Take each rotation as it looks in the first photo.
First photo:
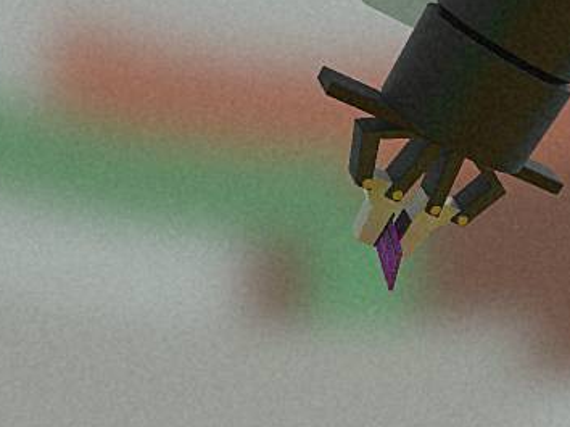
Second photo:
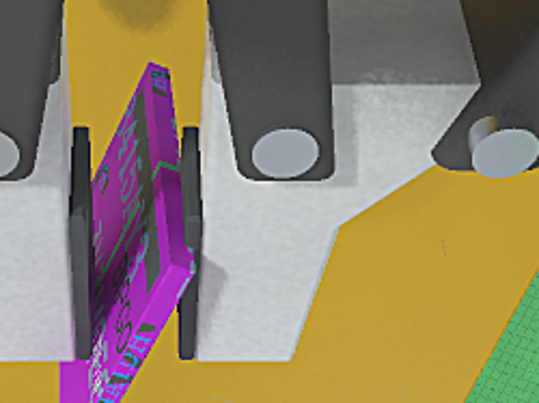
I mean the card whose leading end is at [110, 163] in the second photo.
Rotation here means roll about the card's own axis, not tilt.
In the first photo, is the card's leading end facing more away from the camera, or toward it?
toward
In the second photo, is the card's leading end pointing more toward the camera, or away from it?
away
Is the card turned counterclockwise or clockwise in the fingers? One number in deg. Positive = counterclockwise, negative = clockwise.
23
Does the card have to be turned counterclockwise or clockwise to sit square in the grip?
clockwise
